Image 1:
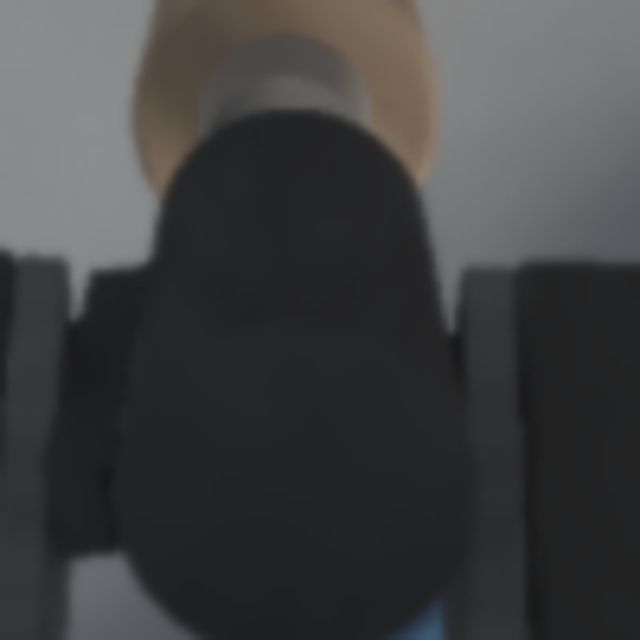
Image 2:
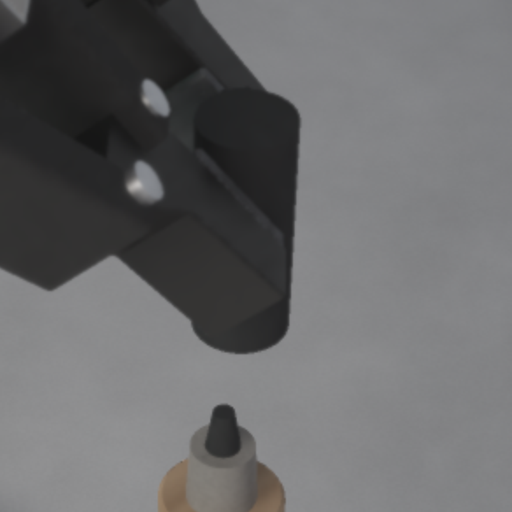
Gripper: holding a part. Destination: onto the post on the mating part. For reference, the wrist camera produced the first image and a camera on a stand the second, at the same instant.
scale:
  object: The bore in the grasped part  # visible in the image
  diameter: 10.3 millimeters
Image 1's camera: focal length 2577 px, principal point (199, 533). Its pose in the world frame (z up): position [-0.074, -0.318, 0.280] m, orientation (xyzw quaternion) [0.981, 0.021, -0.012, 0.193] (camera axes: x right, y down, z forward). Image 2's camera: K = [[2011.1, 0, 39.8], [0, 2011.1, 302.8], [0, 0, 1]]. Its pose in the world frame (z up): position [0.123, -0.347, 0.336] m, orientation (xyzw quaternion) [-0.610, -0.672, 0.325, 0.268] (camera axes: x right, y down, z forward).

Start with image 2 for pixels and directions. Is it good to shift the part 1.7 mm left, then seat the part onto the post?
Yes. It's already straight, so go ahead.

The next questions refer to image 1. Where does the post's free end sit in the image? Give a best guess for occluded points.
(285, 189)

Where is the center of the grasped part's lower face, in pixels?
(291, 241)

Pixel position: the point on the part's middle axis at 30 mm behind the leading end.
(293, 480)

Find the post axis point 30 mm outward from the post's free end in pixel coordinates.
(285, 378)

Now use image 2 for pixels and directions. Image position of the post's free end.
(223, 411)

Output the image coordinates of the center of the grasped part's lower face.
(239, 323)

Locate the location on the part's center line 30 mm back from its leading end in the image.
(246, 130)

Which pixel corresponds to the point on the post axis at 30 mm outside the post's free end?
(229, 234)

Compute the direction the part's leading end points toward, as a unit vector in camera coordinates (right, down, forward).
[0.04, 0.76, 0.65]

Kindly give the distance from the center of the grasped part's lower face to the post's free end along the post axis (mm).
15.8 mm

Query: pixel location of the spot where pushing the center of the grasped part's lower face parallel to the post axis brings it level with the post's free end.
(236, 413)

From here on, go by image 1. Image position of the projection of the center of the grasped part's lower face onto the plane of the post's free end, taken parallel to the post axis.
(290, 157)

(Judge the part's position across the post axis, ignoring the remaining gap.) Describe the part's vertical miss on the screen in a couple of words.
Too far up

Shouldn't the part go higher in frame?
No
